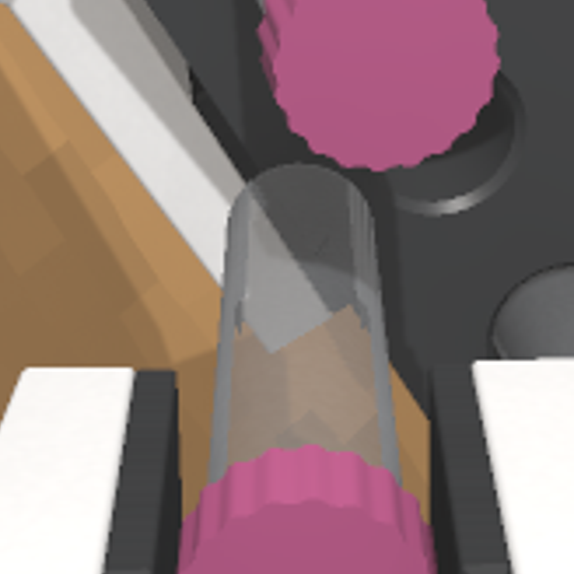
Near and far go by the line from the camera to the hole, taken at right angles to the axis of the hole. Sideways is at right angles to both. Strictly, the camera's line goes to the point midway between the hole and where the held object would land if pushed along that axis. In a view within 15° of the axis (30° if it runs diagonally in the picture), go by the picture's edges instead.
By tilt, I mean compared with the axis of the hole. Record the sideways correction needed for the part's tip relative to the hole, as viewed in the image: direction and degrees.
Left, 6°
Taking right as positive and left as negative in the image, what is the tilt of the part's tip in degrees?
6°
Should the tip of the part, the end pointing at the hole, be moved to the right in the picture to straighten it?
No
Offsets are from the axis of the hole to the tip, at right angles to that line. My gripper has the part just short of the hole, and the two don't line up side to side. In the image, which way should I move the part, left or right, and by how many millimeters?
Right, 13.2 mm
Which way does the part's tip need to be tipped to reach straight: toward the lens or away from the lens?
Toward the lens, by 8°.
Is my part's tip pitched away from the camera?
Yes.
